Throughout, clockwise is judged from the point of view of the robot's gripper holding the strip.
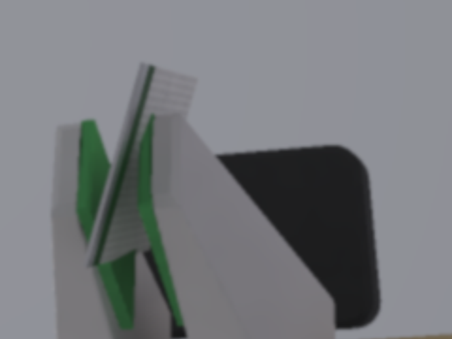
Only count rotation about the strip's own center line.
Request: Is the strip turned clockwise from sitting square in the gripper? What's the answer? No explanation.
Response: no
